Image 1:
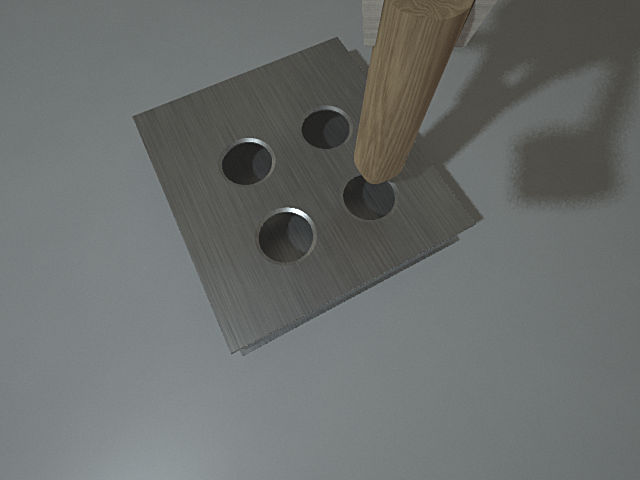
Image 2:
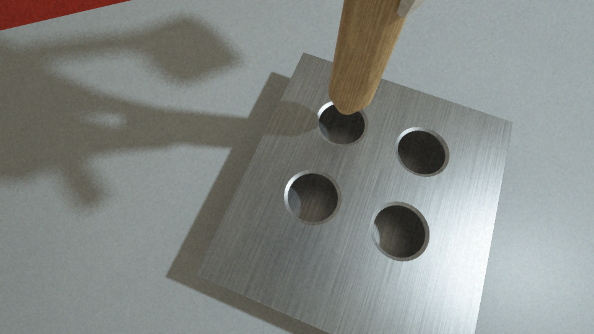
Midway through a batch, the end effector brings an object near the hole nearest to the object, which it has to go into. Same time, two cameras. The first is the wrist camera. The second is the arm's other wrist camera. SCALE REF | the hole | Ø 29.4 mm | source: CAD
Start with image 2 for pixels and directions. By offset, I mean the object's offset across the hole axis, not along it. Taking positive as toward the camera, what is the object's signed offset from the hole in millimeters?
+0.9 mm
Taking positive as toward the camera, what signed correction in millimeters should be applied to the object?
-0.9 mm
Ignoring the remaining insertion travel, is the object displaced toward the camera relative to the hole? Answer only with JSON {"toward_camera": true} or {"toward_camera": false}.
{"toward_camera": true}
